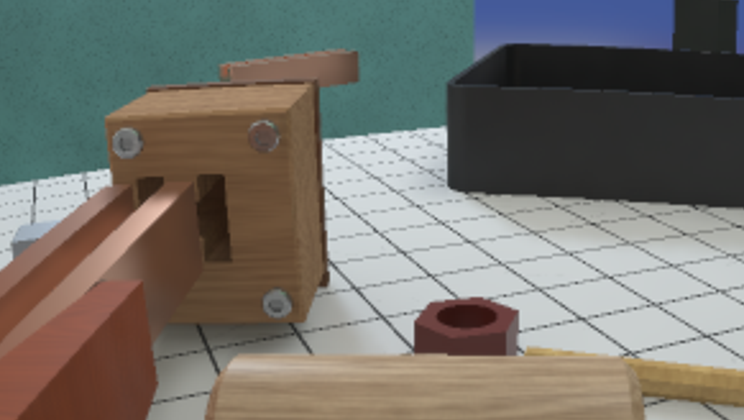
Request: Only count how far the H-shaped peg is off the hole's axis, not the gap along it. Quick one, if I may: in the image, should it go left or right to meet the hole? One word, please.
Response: right
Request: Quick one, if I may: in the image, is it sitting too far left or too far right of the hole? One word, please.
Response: left
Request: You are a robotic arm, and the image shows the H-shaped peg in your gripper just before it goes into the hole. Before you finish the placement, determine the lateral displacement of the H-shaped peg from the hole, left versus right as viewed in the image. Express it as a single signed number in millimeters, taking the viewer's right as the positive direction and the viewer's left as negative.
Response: -4.5 mm
